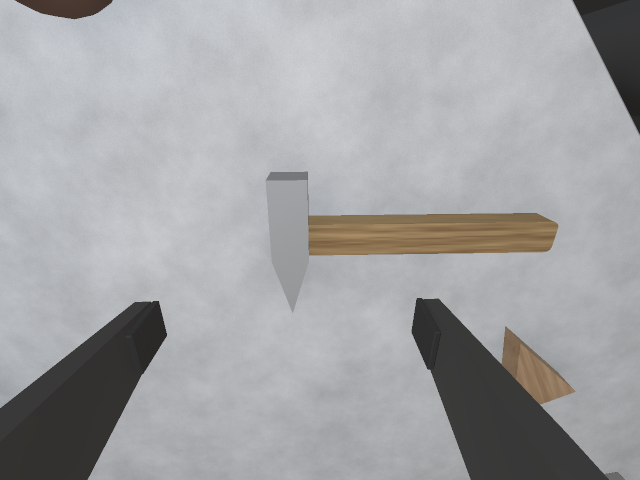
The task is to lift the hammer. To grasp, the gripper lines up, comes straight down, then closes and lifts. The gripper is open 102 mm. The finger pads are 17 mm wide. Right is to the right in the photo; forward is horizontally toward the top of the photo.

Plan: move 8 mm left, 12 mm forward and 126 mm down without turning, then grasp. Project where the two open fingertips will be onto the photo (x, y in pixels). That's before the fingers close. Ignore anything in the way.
(222, 199) and (356, 199)

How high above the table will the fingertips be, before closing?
17 mm

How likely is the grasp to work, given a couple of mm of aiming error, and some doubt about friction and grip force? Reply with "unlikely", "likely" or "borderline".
likely

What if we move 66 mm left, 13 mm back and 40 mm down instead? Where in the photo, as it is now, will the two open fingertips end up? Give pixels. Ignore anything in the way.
(77, 291) and (268, 289)

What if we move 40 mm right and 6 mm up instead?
(259, 326) and (517, 323)

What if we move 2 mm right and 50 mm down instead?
(205, 261) and (389, 259)

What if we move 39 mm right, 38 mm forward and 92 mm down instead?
(277, 175) and (437, 175)

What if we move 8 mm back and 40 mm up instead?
(111, 422) and (448, 415)

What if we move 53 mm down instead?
(204, 258) and (385, 257)

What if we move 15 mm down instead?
(178, 296) and (403, 294)
